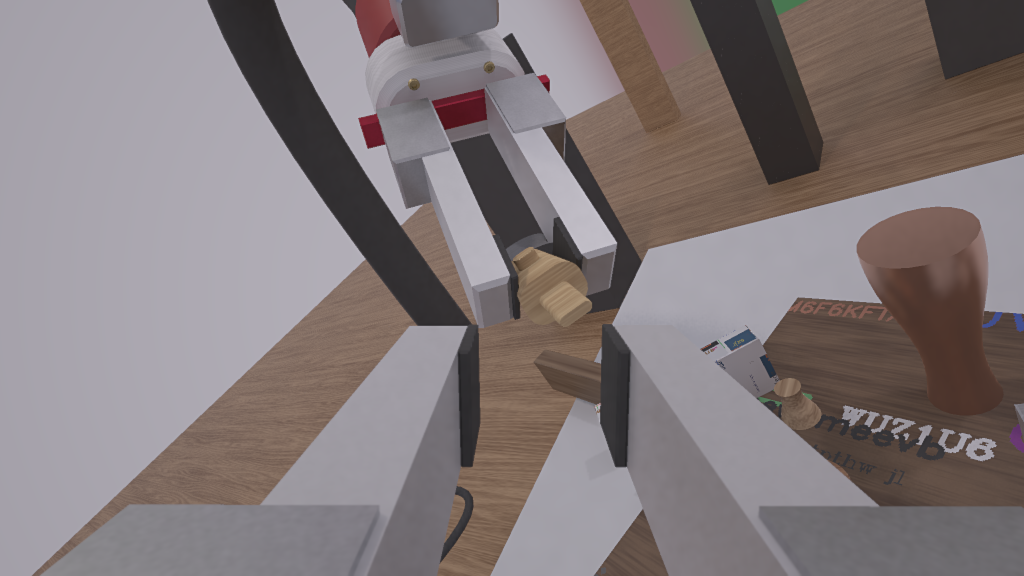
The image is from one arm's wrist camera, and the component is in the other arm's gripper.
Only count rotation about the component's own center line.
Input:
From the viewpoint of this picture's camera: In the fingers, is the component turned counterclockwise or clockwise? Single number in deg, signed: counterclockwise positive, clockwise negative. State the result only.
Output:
19.5

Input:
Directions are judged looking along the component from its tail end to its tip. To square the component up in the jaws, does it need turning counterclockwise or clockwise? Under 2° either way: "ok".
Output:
Counterclockwise

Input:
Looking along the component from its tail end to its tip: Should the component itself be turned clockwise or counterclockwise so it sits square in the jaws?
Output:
Counterclockwise
